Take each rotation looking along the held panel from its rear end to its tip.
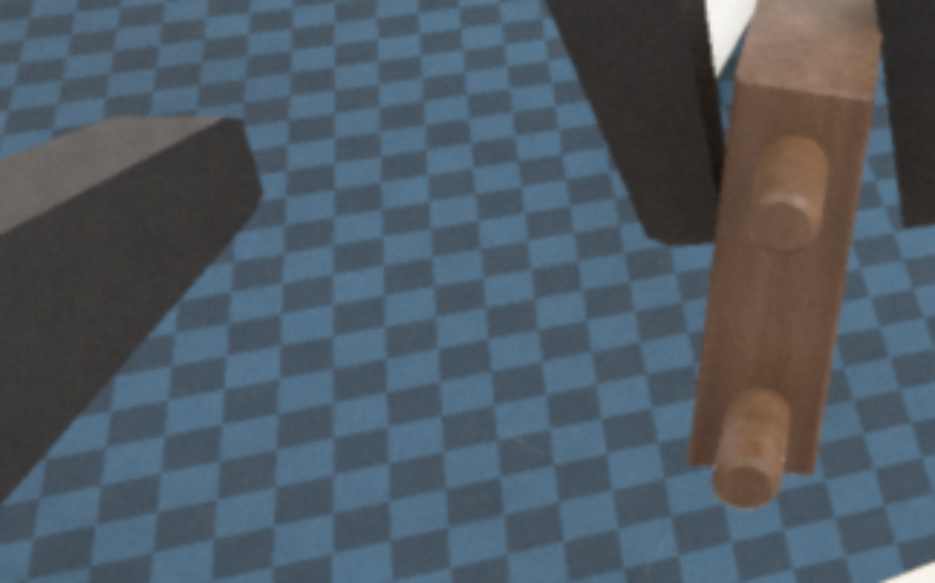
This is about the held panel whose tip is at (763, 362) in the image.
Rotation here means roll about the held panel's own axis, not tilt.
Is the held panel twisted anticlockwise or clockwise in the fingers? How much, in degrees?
14° anticlockwise
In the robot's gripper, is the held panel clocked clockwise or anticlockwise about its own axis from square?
anticlockwise
